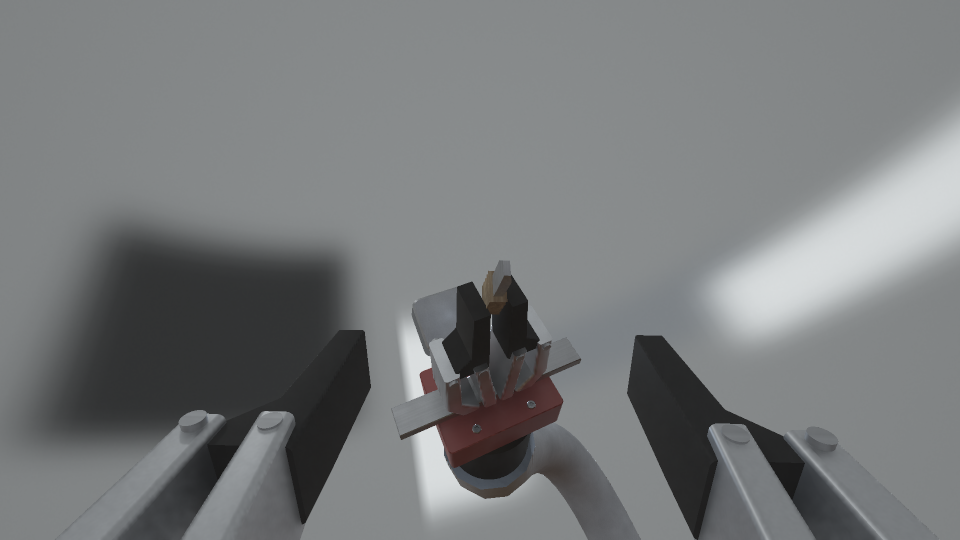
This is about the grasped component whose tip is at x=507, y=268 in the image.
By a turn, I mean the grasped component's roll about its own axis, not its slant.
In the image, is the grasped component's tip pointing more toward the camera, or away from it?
Toward

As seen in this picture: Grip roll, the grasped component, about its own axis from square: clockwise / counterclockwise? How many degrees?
Clockwise, 20.1°

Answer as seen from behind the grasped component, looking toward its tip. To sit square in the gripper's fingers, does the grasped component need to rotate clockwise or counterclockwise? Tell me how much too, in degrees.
Clockwise, 20.1°

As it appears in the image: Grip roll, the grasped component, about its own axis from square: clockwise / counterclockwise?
Clockwise
